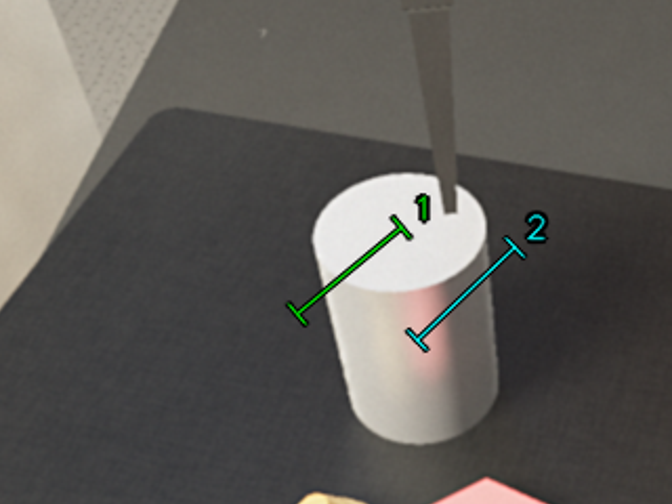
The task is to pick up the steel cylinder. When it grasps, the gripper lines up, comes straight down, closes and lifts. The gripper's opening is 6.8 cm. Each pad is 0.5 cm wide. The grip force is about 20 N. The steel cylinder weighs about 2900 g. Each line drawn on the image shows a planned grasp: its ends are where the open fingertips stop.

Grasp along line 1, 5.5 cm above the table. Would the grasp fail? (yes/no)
yes
